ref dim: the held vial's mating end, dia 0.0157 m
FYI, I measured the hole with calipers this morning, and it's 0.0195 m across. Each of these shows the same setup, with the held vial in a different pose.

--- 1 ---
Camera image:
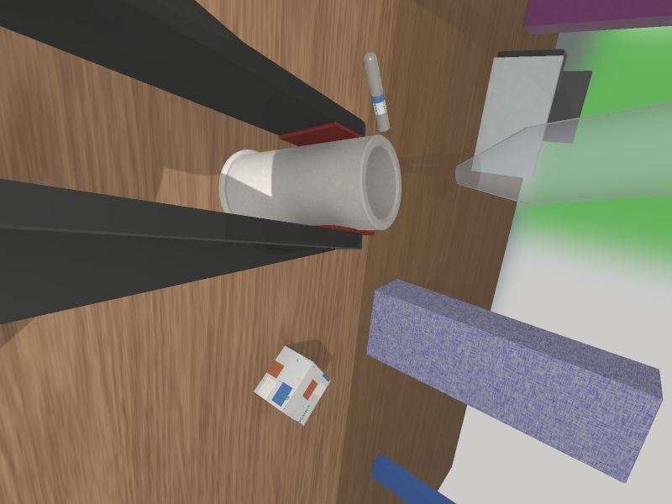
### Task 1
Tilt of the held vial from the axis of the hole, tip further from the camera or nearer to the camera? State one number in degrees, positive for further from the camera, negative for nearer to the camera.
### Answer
-2

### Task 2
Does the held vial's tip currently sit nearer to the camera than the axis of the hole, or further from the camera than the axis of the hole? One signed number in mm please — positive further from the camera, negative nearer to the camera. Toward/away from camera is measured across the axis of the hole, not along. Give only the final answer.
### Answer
-7

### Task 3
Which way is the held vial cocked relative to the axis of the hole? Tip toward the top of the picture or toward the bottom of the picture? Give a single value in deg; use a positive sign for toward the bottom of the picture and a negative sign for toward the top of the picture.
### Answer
3

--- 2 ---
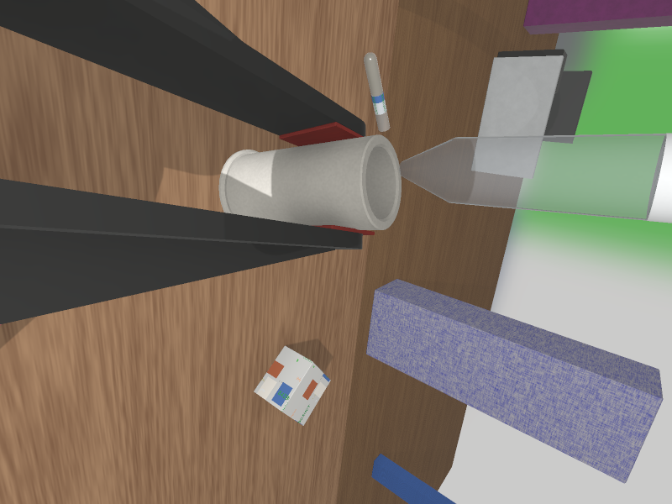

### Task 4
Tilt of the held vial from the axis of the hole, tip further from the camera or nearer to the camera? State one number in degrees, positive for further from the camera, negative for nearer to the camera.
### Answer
6

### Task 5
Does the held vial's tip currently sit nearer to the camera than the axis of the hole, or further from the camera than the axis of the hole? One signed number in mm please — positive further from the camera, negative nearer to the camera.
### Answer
1

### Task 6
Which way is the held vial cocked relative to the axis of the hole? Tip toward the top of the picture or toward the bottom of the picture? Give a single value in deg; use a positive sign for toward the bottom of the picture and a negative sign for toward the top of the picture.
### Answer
-7

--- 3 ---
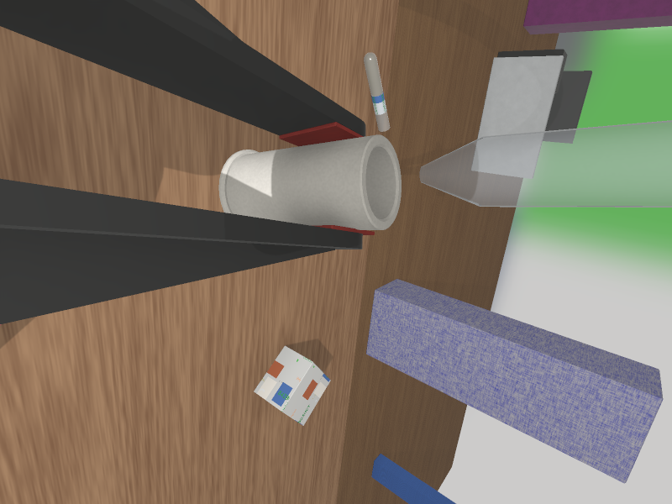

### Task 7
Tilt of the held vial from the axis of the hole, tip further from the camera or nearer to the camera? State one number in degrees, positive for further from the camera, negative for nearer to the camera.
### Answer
-2

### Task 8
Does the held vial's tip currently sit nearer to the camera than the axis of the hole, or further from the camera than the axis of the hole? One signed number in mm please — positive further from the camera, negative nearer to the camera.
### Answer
-3

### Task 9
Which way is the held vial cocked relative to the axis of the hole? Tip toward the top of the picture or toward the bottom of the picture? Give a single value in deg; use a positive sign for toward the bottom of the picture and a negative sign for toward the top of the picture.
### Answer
-2

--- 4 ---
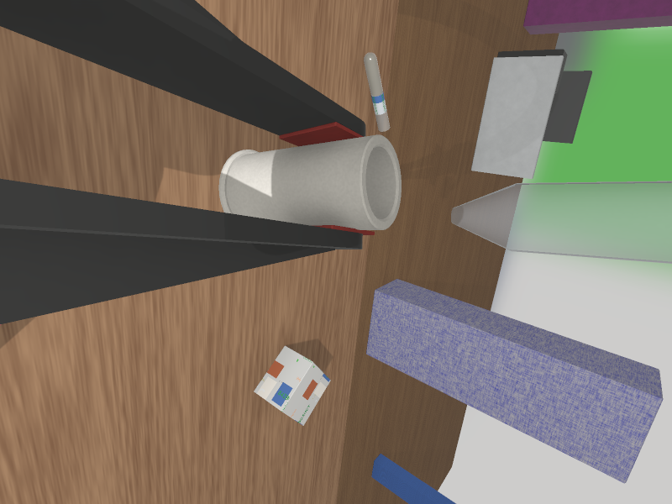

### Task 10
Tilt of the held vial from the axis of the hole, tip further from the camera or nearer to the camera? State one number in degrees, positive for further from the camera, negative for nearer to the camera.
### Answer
1

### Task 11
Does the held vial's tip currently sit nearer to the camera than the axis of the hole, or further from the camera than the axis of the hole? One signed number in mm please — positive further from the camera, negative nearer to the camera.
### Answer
1

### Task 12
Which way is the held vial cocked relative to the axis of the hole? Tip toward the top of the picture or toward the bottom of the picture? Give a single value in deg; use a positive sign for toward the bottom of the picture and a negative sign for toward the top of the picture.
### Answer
-3

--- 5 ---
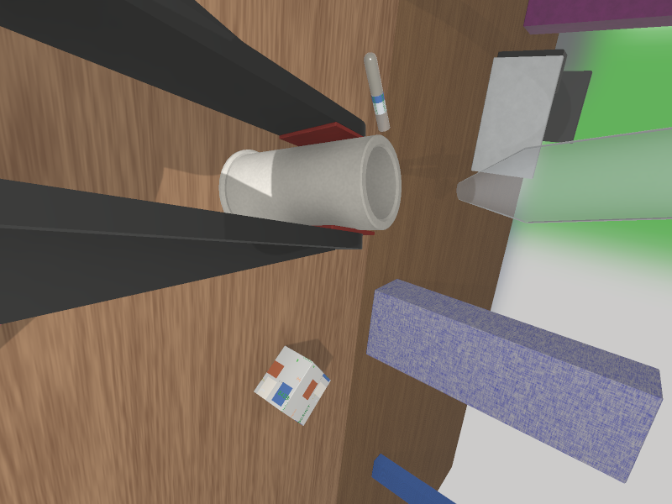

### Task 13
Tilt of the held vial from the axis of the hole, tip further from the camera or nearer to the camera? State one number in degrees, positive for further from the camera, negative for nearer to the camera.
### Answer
4

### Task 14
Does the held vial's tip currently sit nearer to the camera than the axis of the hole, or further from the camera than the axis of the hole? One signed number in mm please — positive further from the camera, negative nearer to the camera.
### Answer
-5

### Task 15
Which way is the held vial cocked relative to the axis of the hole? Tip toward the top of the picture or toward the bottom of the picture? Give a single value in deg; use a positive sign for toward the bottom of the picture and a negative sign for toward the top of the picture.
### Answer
2

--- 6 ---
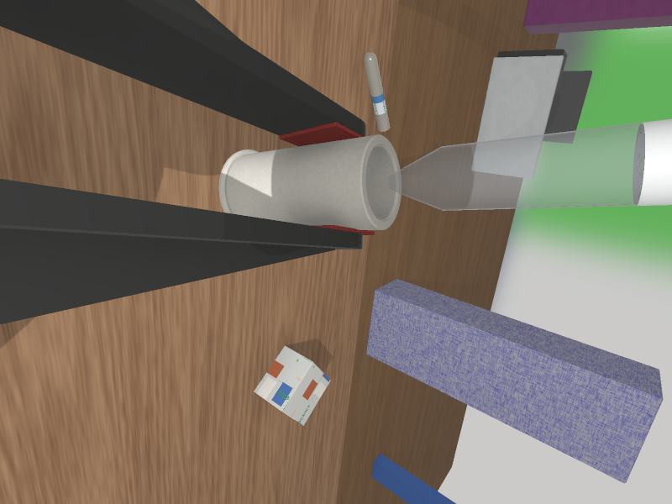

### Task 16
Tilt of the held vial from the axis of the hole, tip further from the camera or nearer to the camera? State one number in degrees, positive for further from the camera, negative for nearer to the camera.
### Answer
0

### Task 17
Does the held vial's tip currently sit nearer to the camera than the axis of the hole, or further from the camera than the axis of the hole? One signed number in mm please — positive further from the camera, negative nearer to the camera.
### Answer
0

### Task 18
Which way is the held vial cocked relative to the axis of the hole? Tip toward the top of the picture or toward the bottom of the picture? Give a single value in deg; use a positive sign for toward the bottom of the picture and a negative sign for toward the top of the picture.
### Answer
0

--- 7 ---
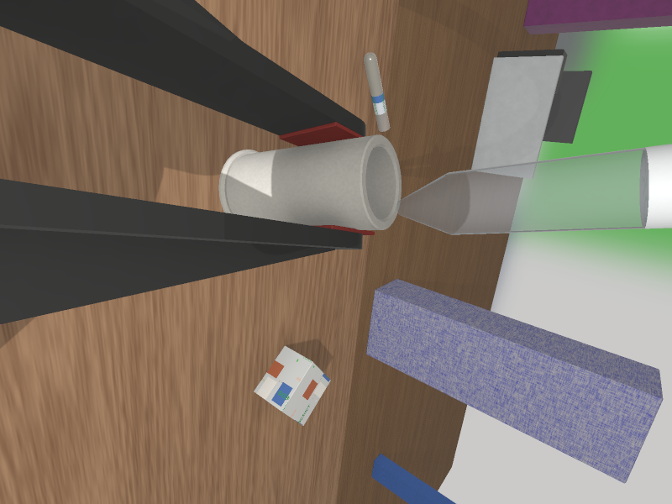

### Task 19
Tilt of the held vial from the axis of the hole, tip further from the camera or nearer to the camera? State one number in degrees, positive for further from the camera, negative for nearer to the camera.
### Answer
2

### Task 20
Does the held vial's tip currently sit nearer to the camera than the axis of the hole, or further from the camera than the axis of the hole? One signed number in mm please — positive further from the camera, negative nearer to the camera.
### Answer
2

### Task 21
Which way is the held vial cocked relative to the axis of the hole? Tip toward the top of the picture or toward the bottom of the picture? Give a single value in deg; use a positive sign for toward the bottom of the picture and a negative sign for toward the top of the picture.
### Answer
3

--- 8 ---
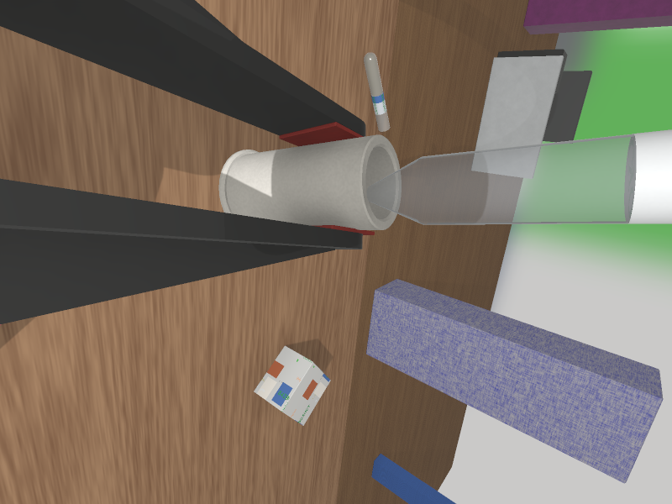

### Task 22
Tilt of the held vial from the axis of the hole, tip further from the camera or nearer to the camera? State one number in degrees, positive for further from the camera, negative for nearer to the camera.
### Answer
0

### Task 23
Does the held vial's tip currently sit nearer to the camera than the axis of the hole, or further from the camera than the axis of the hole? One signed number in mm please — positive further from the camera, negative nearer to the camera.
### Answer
-9

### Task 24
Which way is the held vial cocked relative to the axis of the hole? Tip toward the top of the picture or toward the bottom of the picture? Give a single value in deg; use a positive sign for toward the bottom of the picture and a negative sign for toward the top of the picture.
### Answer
0
